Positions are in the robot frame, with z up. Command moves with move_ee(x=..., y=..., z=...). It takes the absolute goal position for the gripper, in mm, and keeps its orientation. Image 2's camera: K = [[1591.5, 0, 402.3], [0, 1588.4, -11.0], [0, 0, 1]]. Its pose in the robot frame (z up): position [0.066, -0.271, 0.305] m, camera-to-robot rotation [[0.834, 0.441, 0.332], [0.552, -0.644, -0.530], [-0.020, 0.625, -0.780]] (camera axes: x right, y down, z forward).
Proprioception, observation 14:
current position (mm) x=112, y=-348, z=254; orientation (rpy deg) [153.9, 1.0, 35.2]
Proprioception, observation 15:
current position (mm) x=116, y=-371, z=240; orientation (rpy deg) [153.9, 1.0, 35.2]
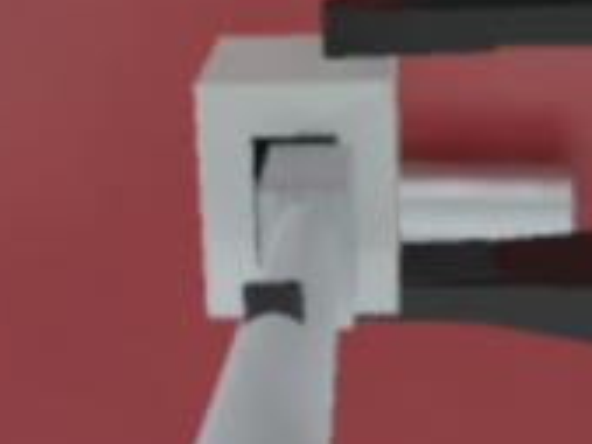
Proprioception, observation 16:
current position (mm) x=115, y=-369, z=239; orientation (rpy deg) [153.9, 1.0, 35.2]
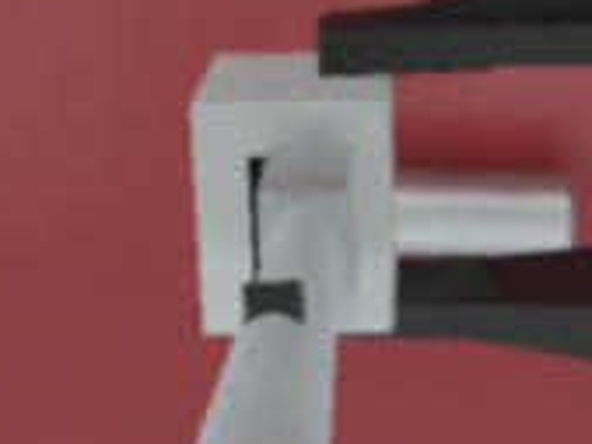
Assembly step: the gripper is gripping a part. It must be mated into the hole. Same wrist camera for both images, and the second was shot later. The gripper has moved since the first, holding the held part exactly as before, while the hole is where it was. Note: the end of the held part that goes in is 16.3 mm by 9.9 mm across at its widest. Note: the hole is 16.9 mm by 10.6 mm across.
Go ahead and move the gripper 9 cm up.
move_ee(x=115, y=-369, z=329)
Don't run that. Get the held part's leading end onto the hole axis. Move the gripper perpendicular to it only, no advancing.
move_ee(x=114, y=-372, z=240)
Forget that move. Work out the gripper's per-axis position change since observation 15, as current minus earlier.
x=-1, y=2, z=-1
